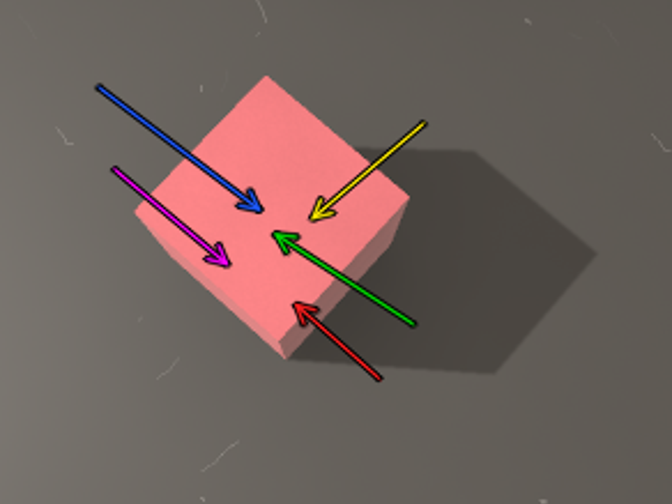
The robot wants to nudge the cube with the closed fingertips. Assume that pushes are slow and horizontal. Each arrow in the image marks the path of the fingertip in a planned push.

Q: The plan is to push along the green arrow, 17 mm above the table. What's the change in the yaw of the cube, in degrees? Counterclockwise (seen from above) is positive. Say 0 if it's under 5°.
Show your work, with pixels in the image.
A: The push goes from (413, 324) to (276, 234).
In the image, it goes mostly left.
The center of mass is at (276, 229). Projected to the push's height, it's at (277, 233).
The push's line passes through the center of mass.
Pushing left, through the center of mass, slides it with almost no turn.
Answer: 0
